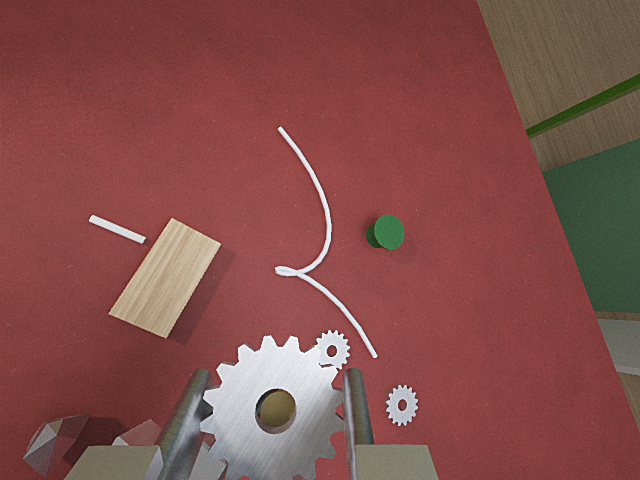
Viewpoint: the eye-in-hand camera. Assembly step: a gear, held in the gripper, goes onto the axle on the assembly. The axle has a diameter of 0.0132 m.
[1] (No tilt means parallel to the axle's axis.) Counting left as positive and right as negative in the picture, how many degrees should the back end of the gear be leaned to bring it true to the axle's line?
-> 9°
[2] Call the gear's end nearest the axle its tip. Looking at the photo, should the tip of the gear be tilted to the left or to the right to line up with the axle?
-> To the right.
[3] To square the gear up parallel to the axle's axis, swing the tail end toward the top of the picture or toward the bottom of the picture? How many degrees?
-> 6° up
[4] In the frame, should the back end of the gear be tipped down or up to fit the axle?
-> up
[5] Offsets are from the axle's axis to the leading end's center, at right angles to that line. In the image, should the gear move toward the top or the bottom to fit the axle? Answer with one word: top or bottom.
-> bottom
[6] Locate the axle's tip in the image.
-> (278, 411)
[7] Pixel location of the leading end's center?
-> (275, 405)
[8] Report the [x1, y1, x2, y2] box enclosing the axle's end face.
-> [260, 391, 296, 432]
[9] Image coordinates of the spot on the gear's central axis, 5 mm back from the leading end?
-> (275, 409)
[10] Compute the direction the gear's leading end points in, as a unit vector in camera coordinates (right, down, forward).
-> [-0.15, 0.25, 0.96]
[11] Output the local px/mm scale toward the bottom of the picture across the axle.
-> 3.1
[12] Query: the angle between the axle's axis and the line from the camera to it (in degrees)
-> 10
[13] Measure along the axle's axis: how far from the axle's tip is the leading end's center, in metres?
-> Can't tell exactly when looking along the axis: about 0.0020 to 0.0170 m. A side view would help.
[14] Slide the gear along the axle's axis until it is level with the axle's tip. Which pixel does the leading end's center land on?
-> (278, 402)
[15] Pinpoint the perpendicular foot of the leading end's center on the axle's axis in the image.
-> (275, 415)
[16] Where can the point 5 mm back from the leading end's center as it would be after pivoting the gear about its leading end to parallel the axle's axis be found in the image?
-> (273, 407)
